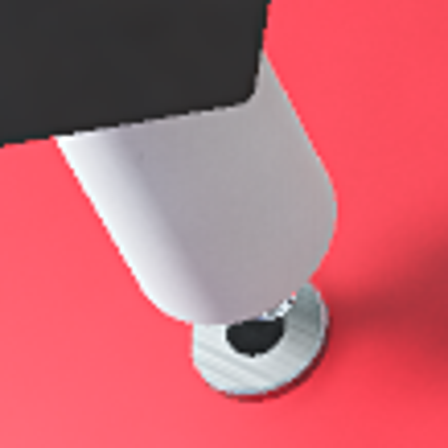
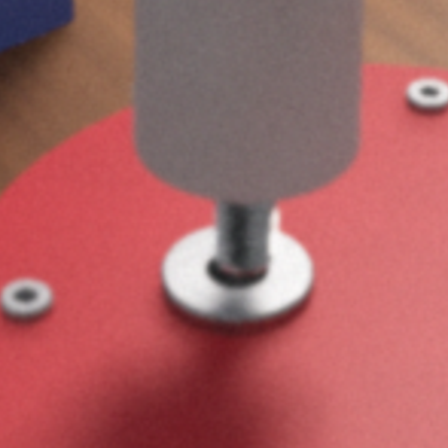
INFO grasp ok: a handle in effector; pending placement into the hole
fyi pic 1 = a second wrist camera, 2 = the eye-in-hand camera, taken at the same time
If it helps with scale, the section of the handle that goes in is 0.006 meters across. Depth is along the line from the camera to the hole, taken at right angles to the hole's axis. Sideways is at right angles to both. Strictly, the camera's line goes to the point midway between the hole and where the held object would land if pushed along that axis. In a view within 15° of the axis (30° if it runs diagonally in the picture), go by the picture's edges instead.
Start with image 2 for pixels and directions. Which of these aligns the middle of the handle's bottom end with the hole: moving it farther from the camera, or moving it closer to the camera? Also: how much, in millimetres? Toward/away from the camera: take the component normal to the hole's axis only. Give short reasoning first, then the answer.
Image 2: tip at (244, 256), hole at (237, 268)
Image 1: tip at (269, 297), hole at (255, 328)
Let g be the gap along the axis, d the offset away from image 2's camera, and s the offset to the right in image 2
s ≈ 0.7 mm
In image 2 it looks 1.2 mm out along the axis: 0.79 g + 0.61 d = 1.2
In image 1 it looks 2.8 mm across the axis (right is positive): -0.98 d + 0.21 s = 2.8
Solving: g = 3.6 mm, d = -2.7 mm
=> 2.7 mm farther

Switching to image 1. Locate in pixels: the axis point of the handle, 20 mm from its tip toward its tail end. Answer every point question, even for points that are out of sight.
(212, 194)

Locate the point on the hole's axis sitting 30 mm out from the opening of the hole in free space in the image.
(166, 175)

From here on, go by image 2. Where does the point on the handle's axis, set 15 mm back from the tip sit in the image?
(247, 123)

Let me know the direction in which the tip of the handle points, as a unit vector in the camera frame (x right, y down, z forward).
[0.01, 0.72, 0.70]

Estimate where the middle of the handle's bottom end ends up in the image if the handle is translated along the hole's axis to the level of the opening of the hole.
(244, 285)

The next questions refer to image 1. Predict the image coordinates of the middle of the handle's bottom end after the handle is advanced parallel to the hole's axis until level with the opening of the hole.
(278, 313)

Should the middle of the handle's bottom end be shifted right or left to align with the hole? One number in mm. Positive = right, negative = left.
-2.8

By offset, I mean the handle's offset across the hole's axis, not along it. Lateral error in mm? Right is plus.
2.8 mm
